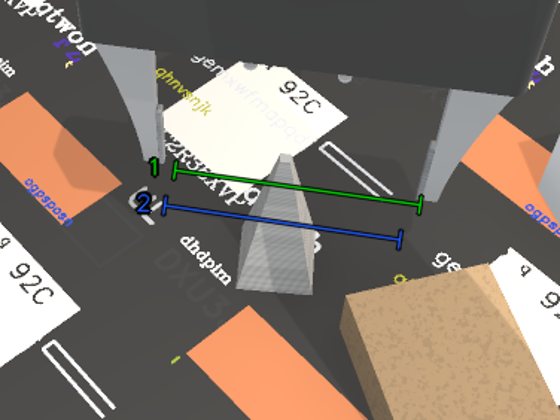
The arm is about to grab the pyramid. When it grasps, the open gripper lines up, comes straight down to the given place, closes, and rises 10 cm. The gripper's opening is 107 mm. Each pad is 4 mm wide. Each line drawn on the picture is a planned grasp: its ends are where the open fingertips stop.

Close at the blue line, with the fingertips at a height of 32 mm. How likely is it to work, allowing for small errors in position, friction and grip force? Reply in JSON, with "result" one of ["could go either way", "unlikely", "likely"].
{"result": "likely"}
